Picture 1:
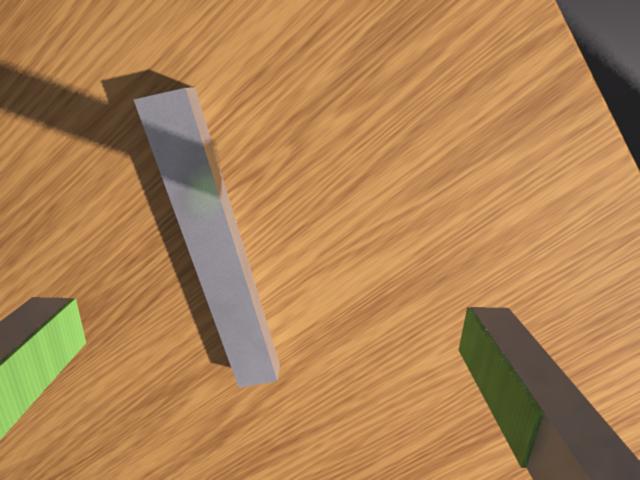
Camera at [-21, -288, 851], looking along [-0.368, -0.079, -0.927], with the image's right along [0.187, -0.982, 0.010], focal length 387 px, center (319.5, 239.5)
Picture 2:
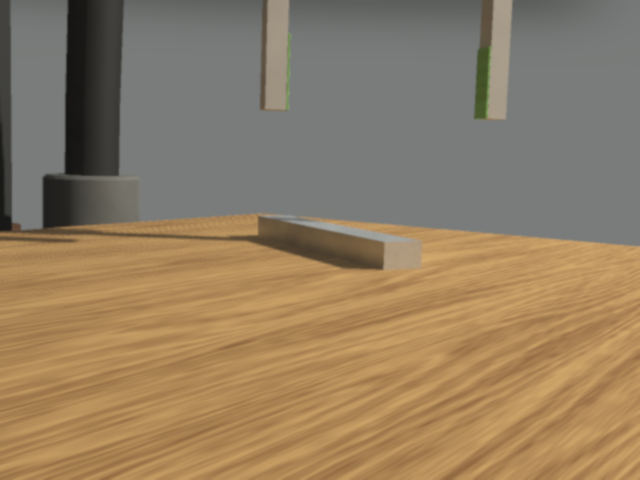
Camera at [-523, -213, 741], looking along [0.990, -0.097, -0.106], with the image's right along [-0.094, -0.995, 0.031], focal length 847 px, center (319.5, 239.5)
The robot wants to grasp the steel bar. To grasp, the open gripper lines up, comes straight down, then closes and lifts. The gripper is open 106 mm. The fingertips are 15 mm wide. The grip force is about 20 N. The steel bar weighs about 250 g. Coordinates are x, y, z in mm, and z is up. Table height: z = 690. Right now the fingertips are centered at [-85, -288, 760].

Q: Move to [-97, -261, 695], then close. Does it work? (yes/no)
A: yes

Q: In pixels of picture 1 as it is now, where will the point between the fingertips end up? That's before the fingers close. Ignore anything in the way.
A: [223, 252]

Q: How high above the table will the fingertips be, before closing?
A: 5 mm
